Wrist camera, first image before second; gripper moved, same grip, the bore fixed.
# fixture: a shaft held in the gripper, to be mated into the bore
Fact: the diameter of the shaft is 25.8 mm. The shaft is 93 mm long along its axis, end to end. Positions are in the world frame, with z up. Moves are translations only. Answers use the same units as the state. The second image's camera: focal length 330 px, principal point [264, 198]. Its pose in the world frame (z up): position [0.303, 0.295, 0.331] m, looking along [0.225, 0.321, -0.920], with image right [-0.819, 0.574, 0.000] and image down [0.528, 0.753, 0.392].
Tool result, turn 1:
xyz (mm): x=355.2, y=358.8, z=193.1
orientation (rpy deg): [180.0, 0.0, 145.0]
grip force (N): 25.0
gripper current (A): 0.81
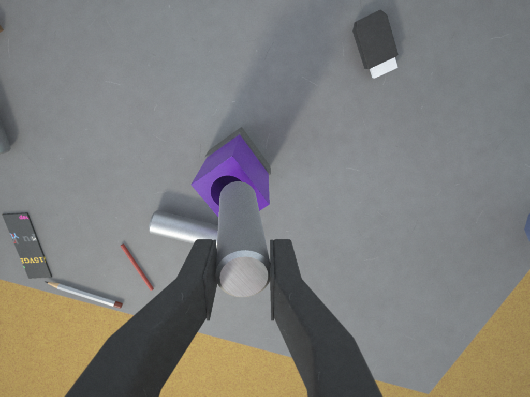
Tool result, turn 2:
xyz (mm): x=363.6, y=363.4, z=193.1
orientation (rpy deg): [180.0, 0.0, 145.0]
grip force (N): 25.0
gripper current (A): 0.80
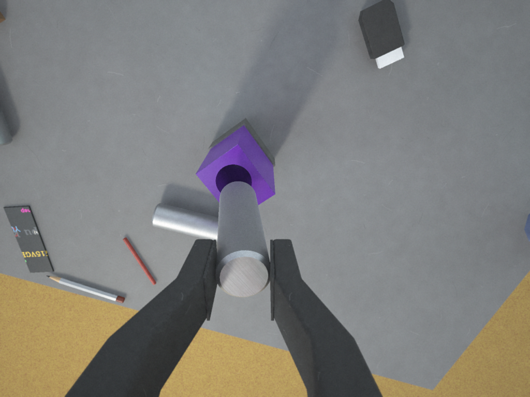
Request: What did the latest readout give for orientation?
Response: [180.0, 0.0, 145.0]
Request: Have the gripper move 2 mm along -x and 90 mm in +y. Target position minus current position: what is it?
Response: x=-2.0, y=90.0, z=0.0
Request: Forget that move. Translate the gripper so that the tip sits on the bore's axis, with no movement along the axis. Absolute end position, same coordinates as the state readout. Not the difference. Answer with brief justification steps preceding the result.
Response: Now at x=363.6, y=363.4, z=193.1
Move by x=-0.1, y=-7.3, z=0.0
x: 363.6 - 0.1 = 363.5
y: 363.4 - 7.3 = 356.1
z: 193.1 + 0.0 = 193.1
Answer: x=363.5, y=356.1, z=193.1
